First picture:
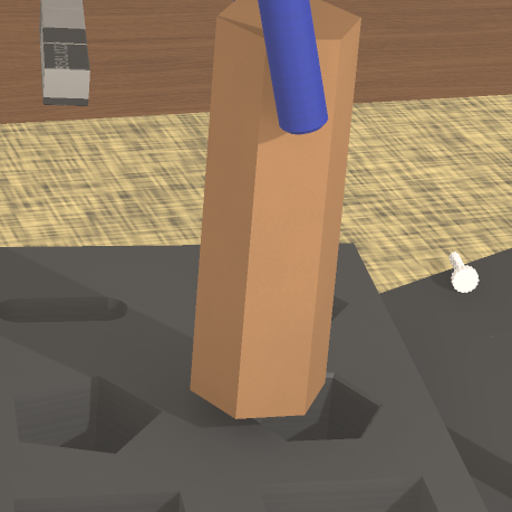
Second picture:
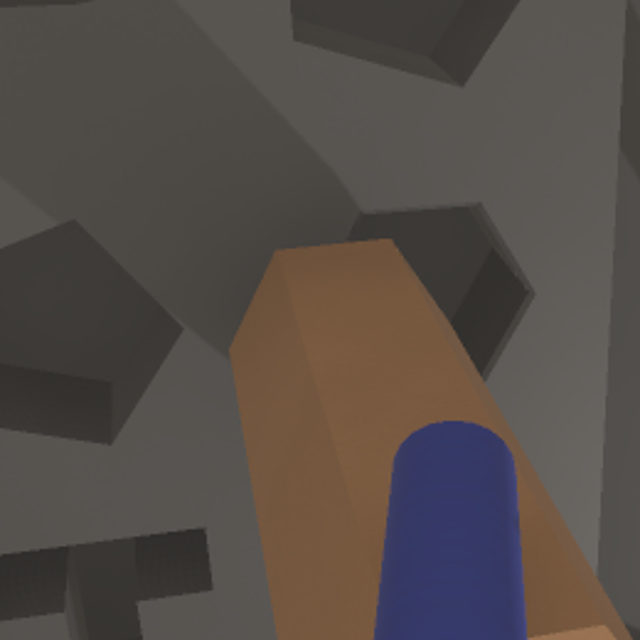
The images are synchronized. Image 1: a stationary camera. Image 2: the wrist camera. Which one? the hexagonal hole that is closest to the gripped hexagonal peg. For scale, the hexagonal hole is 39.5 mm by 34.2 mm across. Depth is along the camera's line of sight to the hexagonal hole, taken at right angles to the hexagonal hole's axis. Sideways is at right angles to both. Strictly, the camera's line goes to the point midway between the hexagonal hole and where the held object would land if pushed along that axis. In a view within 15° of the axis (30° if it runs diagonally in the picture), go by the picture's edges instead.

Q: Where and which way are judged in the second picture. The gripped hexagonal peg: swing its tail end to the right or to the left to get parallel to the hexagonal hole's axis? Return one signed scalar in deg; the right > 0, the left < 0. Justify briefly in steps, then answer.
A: Tip at x=341, y=335
30 mm back along its center line: x=370, y=414
If it were straight, that would be at x=372, y=413
The difference has a component of 2.0 px to the left
At about 6.7 px/mm, that's 2.0 / 6.7 = 0.3 mm
Its tail end leans asin(0.3 / 30) = 1° that way, so its tip points to the right
So: 1
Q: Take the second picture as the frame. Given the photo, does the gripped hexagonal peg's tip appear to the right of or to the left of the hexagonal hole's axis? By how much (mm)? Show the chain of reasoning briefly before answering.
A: Tip at x=341, y=335, hexagonal hole at x=423, y=304
Gap along the axis ≈ 7.5 mm
Pushed straight in, it lands at x=334, y=319
Its miss has a component of 86.4 px to the left
Scale that way ≈ 5.66 px/mm
Offset = 86.4 / 5.66 = 15.3 mm
So: left, 15.3 mm
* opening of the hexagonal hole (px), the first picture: x=311, y=405
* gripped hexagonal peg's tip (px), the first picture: x=258, y=386
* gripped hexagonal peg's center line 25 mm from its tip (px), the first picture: x=265, y=305
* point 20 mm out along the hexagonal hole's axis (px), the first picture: x=318, y=342
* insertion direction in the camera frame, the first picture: [-0.13, 0.93, 0.36]
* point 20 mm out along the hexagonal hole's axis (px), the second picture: x=449, y=349
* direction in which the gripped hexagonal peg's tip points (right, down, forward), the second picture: [-0.24, -0.46, 0.85]
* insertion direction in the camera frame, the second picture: [-0.25, -0.46, 0.85]
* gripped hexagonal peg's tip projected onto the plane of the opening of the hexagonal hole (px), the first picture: x=256, y=410
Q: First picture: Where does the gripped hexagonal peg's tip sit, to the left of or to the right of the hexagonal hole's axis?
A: left
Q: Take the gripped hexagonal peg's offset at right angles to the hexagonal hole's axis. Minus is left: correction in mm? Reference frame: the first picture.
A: 15.3 mm
